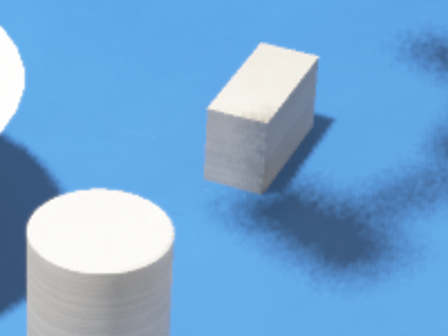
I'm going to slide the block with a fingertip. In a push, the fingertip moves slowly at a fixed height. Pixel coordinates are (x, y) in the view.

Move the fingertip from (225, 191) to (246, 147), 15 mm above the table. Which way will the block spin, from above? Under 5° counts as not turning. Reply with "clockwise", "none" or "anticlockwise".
none
